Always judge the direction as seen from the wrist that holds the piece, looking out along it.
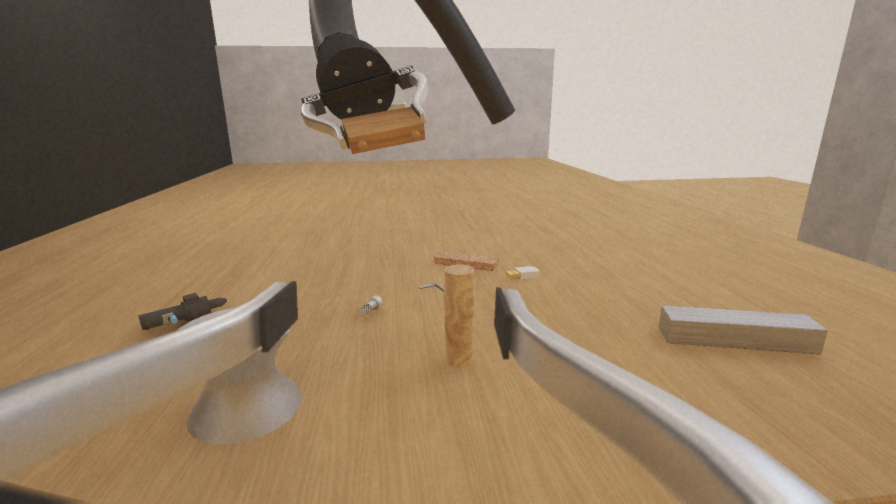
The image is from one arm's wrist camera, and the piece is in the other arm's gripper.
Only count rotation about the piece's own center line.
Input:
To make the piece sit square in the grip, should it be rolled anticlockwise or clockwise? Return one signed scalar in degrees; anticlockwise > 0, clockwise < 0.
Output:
-7
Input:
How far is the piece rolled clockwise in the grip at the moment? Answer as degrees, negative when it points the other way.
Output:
-7
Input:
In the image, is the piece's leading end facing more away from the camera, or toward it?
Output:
Toward
